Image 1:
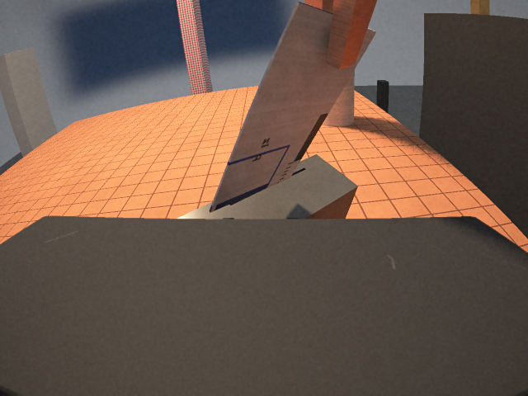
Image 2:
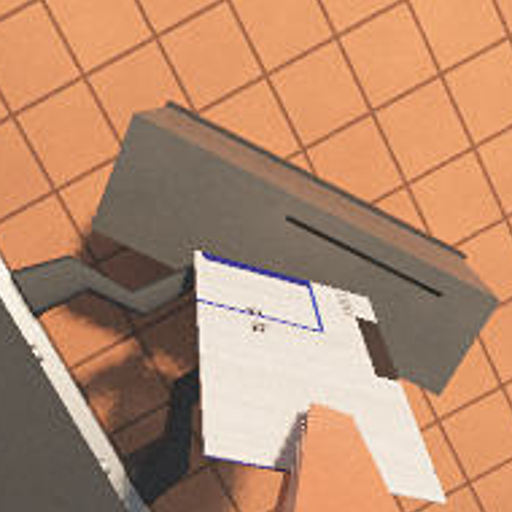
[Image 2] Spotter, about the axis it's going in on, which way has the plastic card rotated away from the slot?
Counterclockwise
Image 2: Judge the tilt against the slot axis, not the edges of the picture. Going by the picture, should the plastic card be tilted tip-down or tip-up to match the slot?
tip-down
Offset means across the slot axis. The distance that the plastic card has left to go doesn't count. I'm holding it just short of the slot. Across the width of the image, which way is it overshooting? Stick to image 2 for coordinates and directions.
To the left.
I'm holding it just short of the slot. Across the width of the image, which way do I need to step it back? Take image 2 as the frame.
To the right.
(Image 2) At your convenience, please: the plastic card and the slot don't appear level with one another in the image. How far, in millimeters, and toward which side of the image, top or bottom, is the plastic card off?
Toward the bottom, 2 mm
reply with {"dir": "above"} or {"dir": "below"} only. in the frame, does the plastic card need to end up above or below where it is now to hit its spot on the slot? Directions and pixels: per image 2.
{"dir": "above"}
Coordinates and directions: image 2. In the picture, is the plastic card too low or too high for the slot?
It's too low in the picture.
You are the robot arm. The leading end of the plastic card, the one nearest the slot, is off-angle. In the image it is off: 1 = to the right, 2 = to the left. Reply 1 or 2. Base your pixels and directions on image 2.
2
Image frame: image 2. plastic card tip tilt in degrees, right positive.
-8
